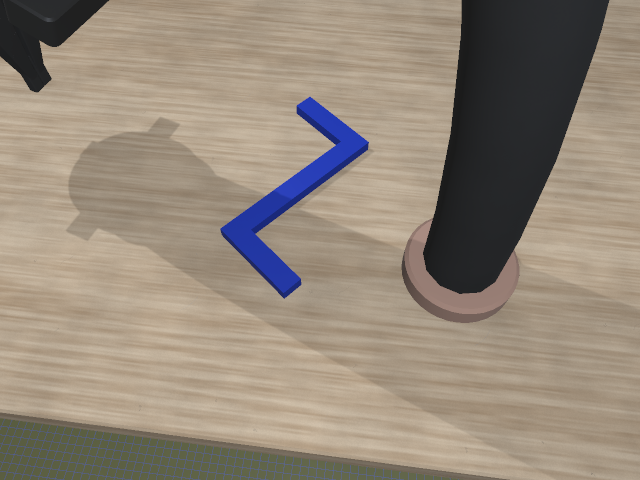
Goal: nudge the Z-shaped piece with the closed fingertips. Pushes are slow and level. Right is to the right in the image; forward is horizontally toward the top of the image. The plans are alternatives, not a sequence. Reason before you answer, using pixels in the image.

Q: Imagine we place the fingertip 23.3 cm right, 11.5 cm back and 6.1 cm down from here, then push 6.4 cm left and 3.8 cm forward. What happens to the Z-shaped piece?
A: Center of mass: [298, 186]
Path: [316, 239] to [242, 201]
Looking along the push, its line passes 3.9 cm left of the center of mass.
Pushing on the left turns it clockwise.
Answer: It slides, and turns clockwise by about 20° (seen from above).

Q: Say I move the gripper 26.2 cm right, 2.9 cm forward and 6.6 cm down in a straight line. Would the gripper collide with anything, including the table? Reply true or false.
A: Path of the gripper's tip: [41, 84] to [346, 115]
Height above the table: 6.7 cm to 0.2 cm
After 23.5 cm, a finger hits the Z-shaped piece at [308, 109].
Answer: true

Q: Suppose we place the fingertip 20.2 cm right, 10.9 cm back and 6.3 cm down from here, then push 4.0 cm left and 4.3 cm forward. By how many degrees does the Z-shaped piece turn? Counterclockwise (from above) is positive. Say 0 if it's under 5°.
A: Center of mass: [298, 186]
Path: [280, 233] to [237, 192]
Looking along the push, its line passes 4.4 cm left of the center of mass.
Pushing on the left turns it clockwise.
Answer: -25

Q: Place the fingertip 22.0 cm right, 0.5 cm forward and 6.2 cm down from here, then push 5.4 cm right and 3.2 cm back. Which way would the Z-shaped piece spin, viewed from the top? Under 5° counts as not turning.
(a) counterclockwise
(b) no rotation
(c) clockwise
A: Center of mass: [298, 186]
Path: [303, 131] to [362, 157]
Looking along the push, its line passes 5.8 cm left of the center of mass.
Pushing on the left turns it clockwise.
Answer: c

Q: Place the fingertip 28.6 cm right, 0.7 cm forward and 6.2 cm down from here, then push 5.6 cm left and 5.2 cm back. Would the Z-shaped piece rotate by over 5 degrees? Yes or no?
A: Center of mass: [298, 186]
Path: [373, 129] to [314, 172]
Looking along the push, its line passes 0.2 cm right of the center of mass.
That leaves almost no lever to turn it.
Answer: No

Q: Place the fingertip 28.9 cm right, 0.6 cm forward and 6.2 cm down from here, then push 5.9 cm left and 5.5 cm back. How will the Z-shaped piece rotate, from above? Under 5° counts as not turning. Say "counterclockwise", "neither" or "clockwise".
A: Center of mass: [298, 186]
Path: [375, 131] to [313, 177]
Looking along the push, its line passes 0.1 cm left of the center of mass.
That leaves almost no lever to turn it.
Answer: neither

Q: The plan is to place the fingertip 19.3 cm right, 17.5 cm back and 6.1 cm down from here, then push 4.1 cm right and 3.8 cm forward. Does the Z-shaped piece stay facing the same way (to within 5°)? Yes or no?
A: Center of mass: [298, 186]
Path: [264, 305] to [317, 262]
Looking along the push, its line passes 6.8 cm right of the center of mass.
Pushing on the right turns it counterclockwise.
Answer: No
